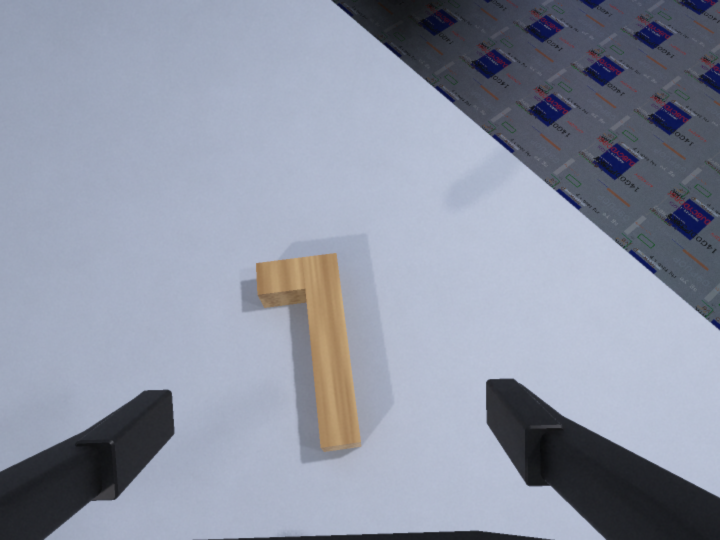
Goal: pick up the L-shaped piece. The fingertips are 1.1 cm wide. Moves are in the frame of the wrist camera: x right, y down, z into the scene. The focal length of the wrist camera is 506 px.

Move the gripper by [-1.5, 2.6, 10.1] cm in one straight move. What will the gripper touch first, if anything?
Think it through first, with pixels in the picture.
Path of the gripper's tip: [329, 407] to [311, 405]
Height above the table: 12.9 cm to 2.6 cm
Nothing is in the way.
Answer: Nothing
